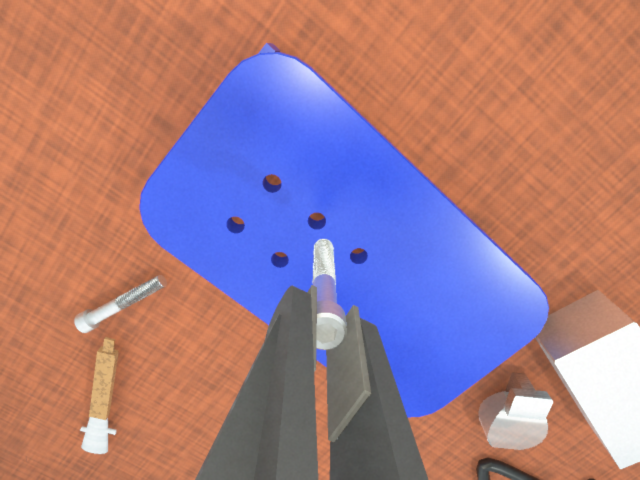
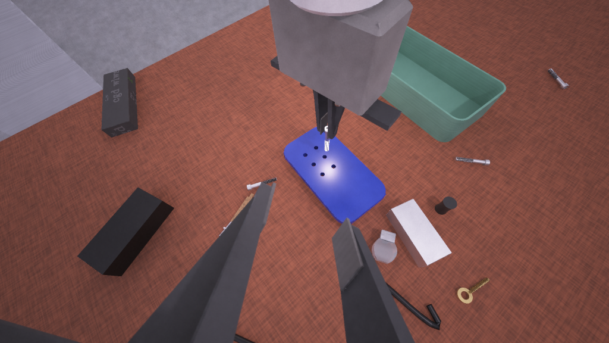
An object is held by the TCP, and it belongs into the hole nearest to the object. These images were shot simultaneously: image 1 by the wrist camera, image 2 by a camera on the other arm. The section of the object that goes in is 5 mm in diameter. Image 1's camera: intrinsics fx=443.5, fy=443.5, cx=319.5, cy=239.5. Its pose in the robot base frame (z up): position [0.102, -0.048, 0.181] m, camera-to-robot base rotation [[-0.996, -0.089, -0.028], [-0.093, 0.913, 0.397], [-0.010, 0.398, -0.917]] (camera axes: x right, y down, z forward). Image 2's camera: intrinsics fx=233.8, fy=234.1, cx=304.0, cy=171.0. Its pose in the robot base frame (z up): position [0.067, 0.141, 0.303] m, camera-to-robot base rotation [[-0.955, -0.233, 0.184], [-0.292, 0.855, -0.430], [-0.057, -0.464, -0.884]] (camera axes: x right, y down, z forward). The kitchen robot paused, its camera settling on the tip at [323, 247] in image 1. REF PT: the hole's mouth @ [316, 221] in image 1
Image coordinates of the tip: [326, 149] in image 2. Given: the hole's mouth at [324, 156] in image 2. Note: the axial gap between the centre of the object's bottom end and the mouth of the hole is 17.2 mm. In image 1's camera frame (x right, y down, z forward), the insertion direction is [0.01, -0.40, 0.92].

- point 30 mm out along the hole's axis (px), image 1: [314, 268]
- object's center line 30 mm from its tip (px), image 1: [324, 310]
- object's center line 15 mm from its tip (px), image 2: [327, 141]
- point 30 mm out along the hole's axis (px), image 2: [325, 142]
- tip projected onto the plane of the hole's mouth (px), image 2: [326, 157]
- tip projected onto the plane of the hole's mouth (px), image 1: [323, 222]
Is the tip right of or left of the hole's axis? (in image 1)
right
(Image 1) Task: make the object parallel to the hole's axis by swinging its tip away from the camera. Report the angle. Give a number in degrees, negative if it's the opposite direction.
-1
